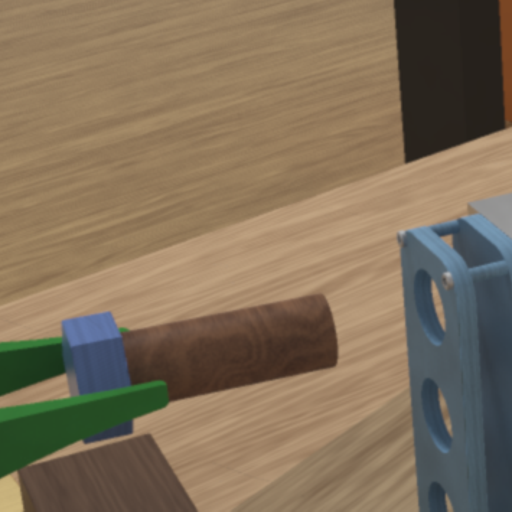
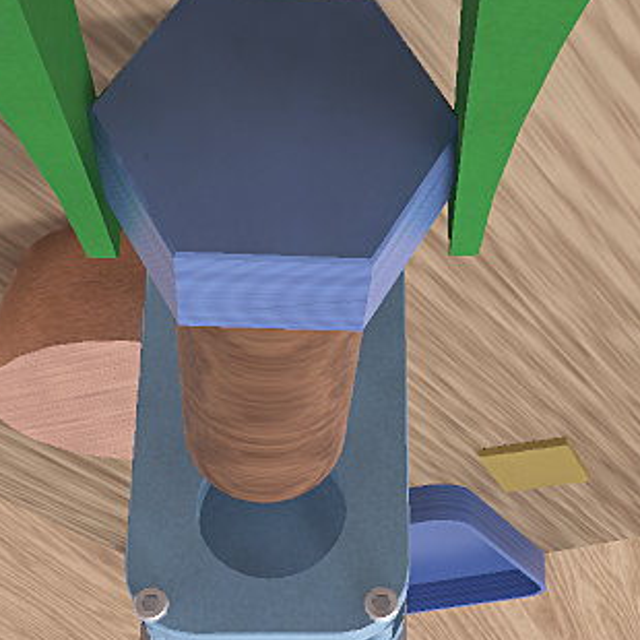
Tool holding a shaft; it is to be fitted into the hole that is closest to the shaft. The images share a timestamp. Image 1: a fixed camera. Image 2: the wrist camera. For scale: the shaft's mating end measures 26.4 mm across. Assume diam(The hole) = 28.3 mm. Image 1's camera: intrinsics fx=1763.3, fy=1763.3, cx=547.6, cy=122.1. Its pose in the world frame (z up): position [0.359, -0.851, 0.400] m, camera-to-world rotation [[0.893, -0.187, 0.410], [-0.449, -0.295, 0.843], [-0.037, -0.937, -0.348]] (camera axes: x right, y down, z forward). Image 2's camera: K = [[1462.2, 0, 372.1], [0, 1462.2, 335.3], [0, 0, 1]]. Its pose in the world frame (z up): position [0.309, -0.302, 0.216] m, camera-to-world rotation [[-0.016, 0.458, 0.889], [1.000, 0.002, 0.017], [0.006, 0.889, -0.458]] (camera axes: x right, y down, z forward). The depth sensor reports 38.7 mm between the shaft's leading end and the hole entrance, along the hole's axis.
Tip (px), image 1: (327, 330)
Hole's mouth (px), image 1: (429, 307)
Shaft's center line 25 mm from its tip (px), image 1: (257, 344)
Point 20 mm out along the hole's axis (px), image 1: (377, 320)
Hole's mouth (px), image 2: (271, 506)
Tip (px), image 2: (265, 426)
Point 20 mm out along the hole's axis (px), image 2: (266, 465)
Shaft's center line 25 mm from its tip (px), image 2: (267, 361)
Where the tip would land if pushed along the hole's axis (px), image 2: (275, 509)
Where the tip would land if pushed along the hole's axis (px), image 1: (428, 304)

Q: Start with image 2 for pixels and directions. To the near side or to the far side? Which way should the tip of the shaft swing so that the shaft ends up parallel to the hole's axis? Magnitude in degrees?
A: Near side, 1.2 degrees

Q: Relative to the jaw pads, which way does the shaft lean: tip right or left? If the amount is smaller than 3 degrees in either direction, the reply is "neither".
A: Left

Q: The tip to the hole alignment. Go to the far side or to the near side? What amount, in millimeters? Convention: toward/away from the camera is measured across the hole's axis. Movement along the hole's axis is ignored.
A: Far side, 0.8 mm

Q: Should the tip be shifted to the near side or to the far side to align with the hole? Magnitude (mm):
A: Far side, 0.8 mm

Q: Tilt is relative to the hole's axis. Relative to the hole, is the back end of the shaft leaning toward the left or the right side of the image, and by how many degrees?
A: Toward the right side, 3.6 degrees

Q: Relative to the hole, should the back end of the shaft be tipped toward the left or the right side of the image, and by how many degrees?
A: Toward the left side, 3.6 degrees

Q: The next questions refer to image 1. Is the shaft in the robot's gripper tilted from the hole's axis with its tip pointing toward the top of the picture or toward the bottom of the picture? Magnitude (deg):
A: Down, 2.4 degrees

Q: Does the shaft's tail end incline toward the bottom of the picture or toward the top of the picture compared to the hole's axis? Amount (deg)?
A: Up, 2.4 degrees

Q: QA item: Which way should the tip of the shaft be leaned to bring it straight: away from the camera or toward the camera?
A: The tip should be leaned 3.0° away from the camera.

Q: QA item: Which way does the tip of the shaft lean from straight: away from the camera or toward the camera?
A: The tip leans 3.0° toward the camera.
